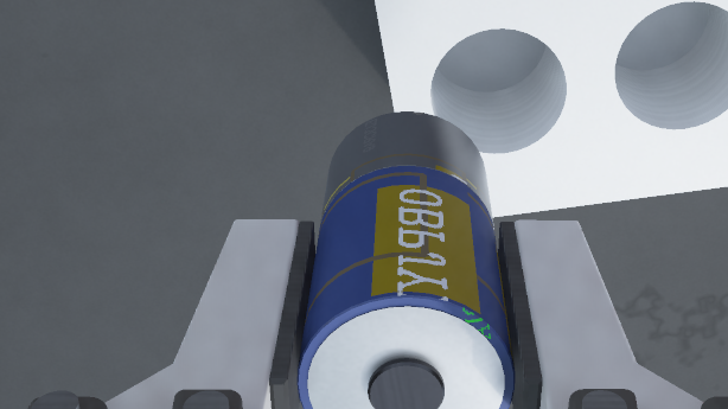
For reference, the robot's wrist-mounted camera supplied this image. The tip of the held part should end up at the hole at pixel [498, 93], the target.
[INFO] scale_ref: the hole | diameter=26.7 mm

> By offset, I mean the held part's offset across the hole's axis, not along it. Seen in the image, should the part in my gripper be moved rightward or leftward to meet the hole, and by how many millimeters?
Rightward, 17.7 mm
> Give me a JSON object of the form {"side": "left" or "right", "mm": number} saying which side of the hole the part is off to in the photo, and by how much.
{"side": "left", "mm": 17.7}
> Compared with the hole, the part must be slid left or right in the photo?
Right
